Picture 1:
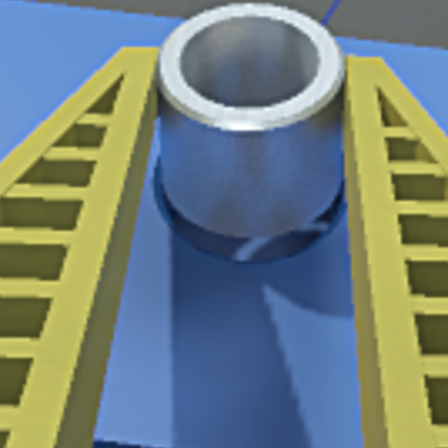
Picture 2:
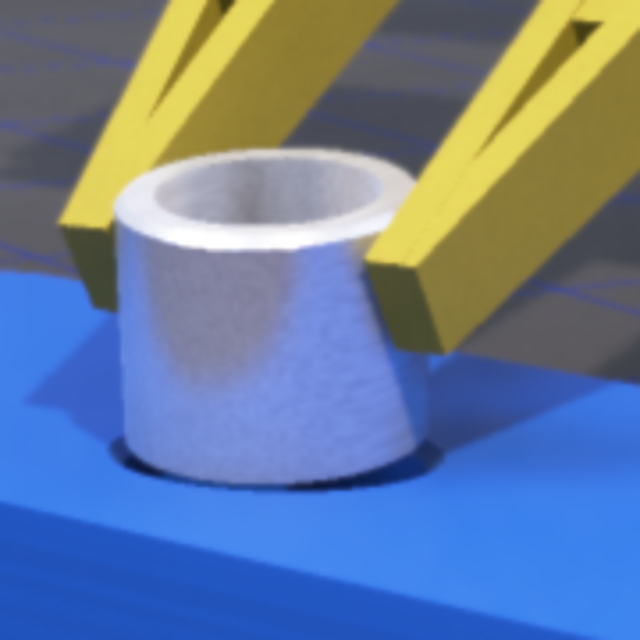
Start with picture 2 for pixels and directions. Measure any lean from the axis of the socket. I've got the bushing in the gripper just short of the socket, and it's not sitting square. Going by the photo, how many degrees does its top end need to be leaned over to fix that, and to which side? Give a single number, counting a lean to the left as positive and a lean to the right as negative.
-3°

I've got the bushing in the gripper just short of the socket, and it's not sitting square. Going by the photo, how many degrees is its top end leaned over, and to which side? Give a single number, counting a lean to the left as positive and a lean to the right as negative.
3°

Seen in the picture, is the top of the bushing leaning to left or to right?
left

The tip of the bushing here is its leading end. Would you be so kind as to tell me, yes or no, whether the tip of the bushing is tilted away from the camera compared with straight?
Yes

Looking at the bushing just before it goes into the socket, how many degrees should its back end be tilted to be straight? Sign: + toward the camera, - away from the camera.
-7°
